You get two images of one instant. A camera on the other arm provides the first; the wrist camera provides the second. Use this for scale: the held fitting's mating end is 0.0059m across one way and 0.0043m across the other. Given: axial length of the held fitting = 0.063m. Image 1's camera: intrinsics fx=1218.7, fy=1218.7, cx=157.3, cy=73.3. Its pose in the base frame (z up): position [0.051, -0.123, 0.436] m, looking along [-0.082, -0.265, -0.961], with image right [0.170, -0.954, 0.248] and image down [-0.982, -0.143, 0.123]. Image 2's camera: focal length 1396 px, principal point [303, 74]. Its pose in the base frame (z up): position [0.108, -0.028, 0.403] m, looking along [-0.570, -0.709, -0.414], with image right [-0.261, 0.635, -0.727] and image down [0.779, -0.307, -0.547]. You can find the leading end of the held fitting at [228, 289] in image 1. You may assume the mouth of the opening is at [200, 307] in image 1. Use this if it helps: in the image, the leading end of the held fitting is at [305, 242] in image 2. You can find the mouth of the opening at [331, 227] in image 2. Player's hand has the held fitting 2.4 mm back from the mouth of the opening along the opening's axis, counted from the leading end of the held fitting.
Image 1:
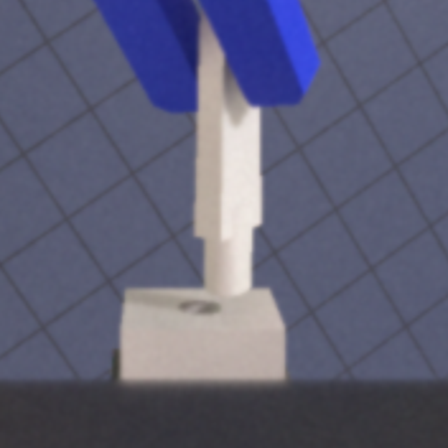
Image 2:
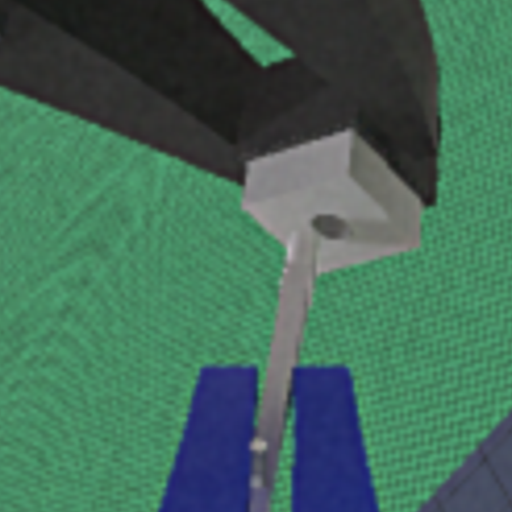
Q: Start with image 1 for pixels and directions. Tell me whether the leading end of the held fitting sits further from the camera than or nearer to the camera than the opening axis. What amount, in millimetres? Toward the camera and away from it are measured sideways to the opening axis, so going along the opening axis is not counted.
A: Nearer, 1.2 mm

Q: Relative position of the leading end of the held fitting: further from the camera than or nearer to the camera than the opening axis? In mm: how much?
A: Nearer, 1.2 mm

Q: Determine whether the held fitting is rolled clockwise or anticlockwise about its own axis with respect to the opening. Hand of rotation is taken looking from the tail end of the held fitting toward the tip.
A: Clockwise

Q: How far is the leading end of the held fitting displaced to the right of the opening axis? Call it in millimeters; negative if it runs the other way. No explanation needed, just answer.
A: +3.1

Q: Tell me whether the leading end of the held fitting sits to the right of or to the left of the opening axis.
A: Right
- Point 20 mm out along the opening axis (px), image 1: [200, 128]
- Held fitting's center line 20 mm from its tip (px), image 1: [229, 109]
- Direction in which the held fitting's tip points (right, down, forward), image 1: [0.00, 0.99, 0.13]
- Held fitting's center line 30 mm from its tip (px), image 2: [269, 437]
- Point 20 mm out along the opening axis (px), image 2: [316, 356]
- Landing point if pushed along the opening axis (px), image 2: [307, 227]
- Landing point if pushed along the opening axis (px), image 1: [227, 310]
